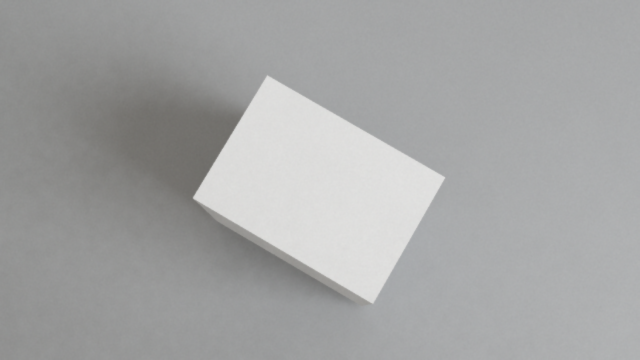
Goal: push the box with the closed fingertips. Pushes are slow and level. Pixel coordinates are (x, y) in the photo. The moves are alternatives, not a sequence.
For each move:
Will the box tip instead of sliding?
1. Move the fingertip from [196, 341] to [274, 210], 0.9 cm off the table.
No
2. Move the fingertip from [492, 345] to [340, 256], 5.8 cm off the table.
No
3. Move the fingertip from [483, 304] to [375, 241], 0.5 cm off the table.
No
